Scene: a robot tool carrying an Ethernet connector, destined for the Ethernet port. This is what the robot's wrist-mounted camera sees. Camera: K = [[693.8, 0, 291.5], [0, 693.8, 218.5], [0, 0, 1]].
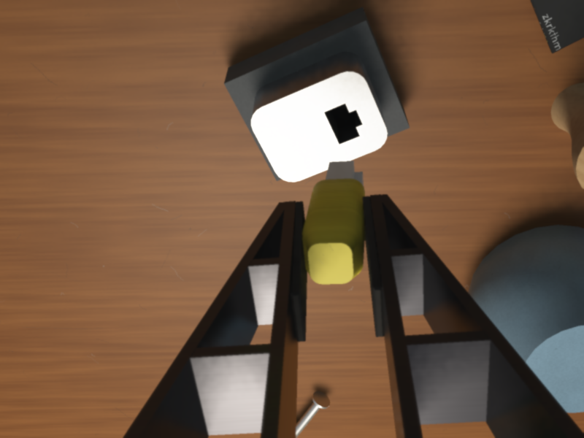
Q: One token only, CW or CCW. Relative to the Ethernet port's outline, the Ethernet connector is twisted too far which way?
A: CW

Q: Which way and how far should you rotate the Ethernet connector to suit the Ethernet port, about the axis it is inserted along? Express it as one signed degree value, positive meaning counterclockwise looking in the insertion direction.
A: +18.7°

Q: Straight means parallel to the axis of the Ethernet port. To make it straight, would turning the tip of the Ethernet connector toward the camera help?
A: Yes

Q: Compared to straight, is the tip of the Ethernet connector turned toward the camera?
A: No

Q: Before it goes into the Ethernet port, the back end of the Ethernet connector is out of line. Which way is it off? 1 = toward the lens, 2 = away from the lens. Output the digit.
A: 1

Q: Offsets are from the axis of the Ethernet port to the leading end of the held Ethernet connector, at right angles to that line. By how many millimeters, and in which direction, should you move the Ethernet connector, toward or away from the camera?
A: 2 mm toward the camera

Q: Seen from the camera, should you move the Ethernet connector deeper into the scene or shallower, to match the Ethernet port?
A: Shallower

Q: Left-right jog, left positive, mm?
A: -1 mm

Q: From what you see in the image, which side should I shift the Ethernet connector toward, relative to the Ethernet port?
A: The right

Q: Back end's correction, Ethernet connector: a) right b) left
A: a

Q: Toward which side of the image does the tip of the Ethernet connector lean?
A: Right

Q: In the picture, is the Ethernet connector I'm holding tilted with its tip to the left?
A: No
